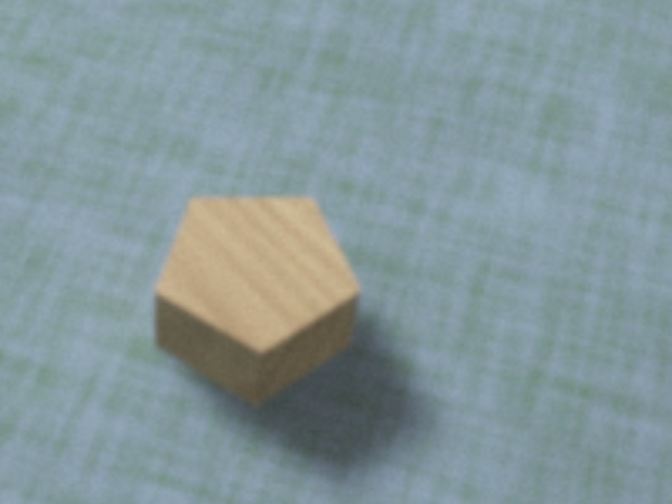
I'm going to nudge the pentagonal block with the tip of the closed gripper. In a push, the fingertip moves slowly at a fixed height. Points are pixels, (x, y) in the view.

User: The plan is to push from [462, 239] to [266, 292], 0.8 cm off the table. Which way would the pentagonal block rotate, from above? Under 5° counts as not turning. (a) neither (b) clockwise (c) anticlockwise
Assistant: a
